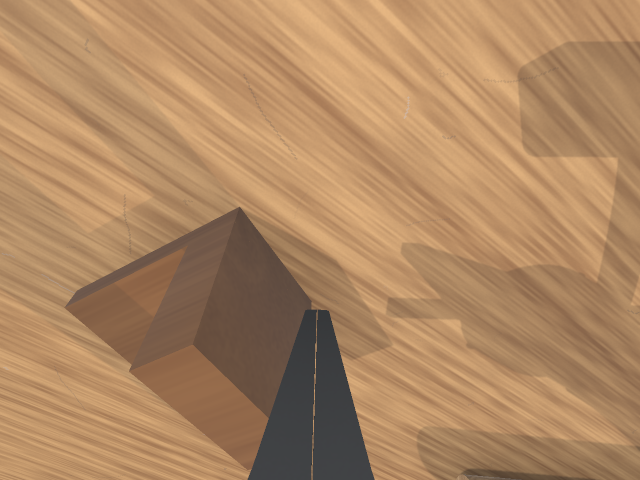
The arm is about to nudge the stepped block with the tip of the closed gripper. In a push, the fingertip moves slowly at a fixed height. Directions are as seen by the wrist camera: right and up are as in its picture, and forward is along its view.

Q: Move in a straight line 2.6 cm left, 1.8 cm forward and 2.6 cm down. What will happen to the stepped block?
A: It slides along with almost no turn.

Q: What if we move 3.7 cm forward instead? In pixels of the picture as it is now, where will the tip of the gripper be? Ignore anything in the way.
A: (317, 297)
